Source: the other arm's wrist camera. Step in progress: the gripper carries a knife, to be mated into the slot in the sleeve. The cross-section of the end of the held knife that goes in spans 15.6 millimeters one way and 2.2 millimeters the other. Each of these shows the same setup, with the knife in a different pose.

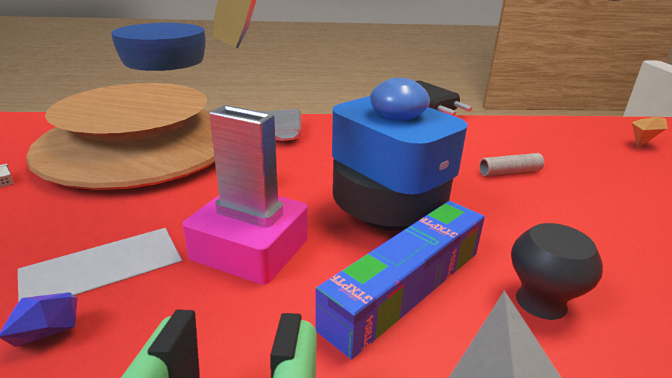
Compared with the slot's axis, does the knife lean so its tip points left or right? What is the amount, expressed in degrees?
21 deg left
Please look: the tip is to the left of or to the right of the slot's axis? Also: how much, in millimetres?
4 mm left
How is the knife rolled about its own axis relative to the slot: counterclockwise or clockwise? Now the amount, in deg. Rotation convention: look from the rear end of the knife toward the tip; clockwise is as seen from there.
12 deg clockwise
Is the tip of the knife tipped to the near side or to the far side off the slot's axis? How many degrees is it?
5 deg to the near side
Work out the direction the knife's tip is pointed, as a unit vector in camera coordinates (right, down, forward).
[-0.35, 0.88, 0.32]

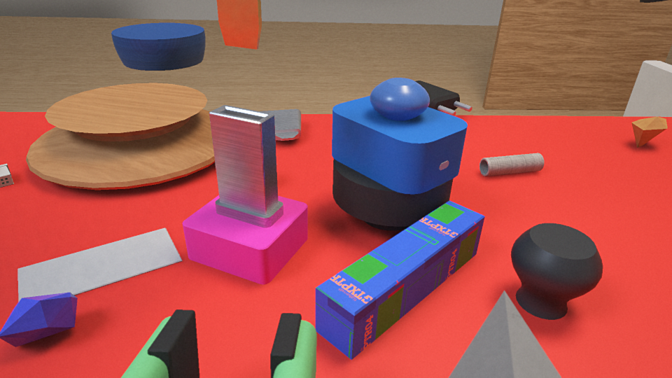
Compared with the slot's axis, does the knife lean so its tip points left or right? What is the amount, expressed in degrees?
1 deg left
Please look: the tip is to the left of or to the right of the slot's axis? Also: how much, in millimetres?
2 mm right
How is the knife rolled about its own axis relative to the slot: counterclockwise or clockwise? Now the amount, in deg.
5 deg counterclockwise
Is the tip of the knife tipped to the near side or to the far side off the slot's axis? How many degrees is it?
1 deg to the far side
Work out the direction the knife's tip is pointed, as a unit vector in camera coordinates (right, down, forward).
[-0.04, 0.86, 0.51]

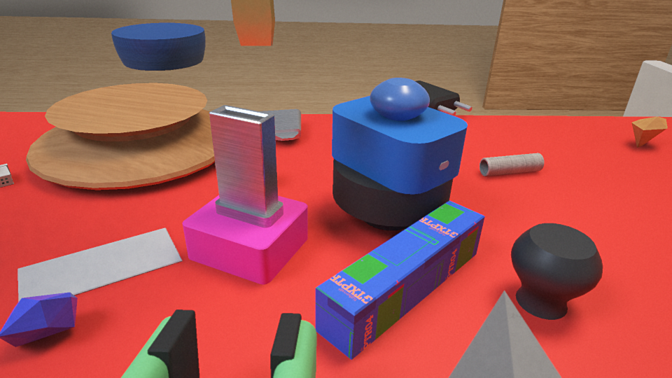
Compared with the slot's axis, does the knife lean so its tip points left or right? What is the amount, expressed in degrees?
2 deg right
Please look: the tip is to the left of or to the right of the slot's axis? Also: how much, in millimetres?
7 mm right
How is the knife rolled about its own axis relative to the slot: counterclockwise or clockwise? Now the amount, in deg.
0 deg
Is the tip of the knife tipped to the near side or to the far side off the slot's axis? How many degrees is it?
8 deg to the near side
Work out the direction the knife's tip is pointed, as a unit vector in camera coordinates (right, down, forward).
[0.04, 0.92, 0.39]

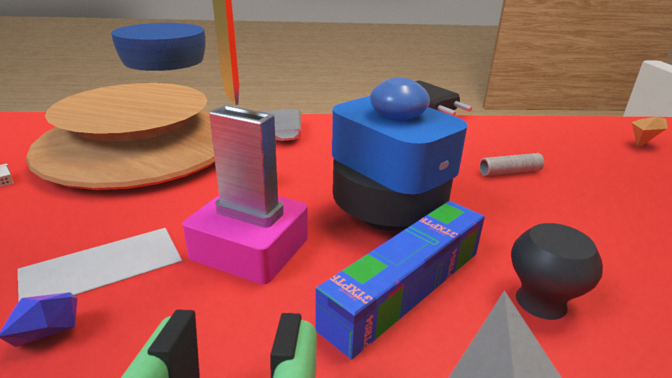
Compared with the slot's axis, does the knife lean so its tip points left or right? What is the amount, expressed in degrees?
0 deg
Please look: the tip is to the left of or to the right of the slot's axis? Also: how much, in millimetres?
3 mm left
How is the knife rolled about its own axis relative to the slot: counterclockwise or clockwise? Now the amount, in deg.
37 deg clockwise
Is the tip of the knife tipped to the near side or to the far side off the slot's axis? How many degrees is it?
3 deg to the far side
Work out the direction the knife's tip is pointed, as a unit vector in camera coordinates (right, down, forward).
[-0.03, 0.84, 0.55]

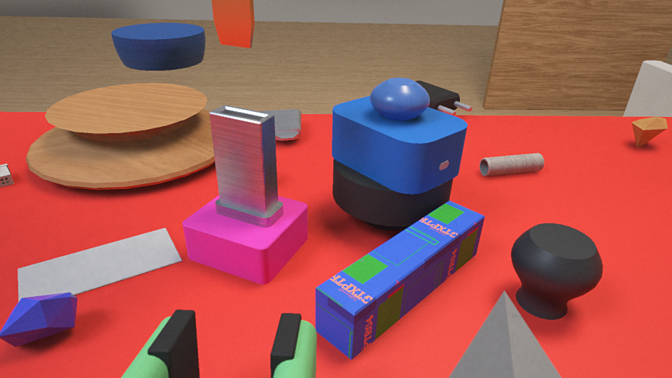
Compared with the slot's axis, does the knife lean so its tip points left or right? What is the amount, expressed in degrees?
0 deg
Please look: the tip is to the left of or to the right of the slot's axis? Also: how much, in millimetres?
0 mm
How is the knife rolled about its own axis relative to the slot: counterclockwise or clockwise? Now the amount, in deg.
0 deg
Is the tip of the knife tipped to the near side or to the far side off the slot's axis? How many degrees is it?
0 deg
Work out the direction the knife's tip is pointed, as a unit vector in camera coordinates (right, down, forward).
[-0.03, 0.87, 0.50]

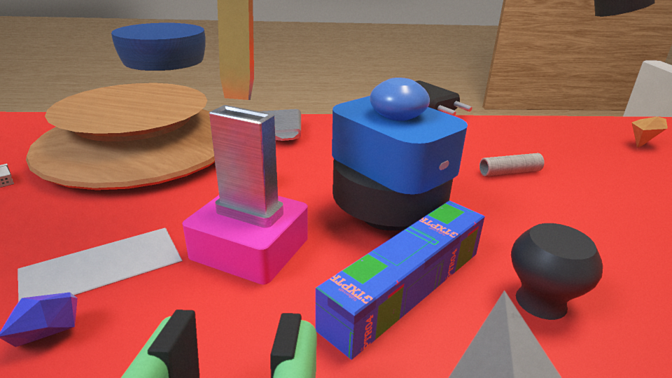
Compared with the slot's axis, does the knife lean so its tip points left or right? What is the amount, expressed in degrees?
3 deg left
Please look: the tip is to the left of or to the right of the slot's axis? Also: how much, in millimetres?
1 mm left
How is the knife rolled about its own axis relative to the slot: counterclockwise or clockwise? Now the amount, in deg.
10 deg clockwise
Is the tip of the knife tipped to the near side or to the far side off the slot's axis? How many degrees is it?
15 deg to the near side
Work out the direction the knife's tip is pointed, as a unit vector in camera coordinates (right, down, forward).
[-0.03, 0.97, 0.25]

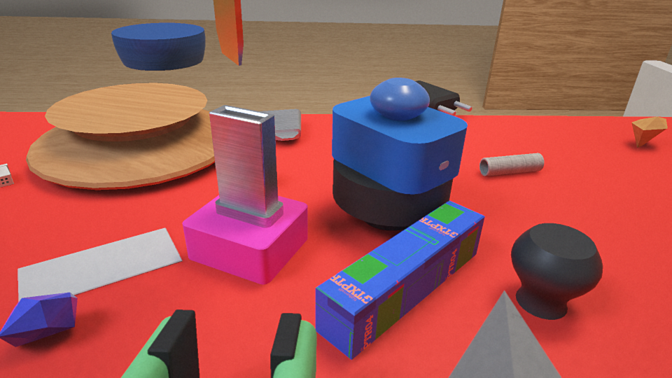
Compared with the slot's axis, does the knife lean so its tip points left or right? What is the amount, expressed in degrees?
0 deg
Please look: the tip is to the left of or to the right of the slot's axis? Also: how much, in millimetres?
2 mm left
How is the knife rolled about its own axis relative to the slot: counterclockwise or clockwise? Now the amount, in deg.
28 deg clockwise
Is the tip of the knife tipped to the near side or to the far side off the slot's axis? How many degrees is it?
10 deg to the far side
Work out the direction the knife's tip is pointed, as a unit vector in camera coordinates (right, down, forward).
[-0.07, 0.77, 0.64]

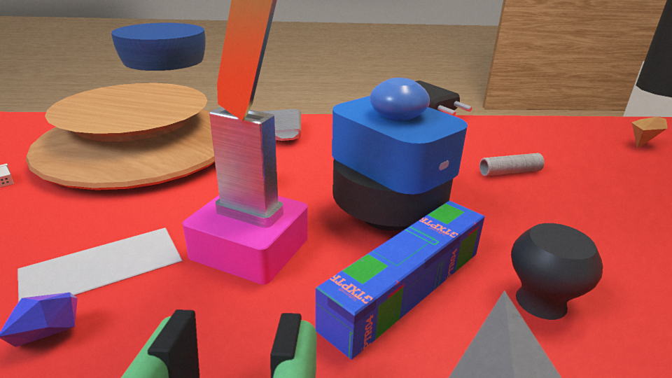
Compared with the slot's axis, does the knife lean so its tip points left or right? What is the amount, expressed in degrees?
14 deg left
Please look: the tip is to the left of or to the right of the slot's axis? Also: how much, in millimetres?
4 mm left
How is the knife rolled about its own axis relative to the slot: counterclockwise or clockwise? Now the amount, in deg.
8 deg clockwise
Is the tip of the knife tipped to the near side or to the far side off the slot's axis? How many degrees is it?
13 deg to the far side
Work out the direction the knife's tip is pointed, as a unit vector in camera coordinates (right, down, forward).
[-0.32, 0.73, 0.61]
